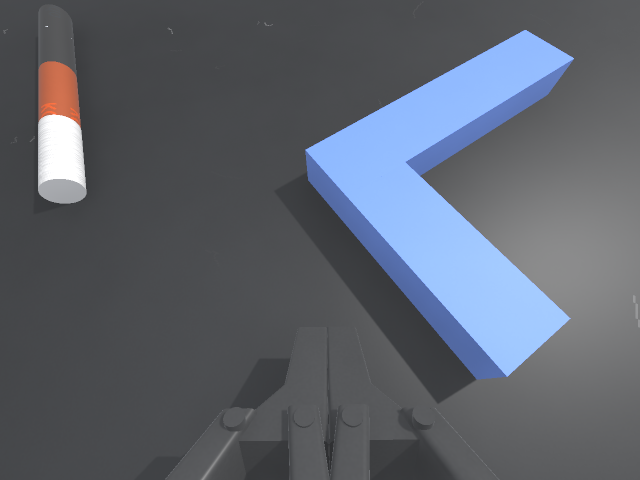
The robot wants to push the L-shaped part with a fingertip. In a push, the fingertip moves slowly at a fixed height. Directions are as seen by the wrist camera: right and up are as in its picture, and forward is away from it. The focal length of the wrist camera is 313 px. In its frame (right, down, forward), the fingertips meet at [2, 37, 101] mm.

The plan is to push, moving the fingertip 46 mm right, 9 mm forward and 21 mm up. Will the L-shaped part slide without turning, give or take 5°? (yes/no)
no

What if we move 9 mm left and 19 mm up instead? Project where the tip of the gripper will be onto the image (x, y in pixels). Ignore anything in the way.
[300, 295]
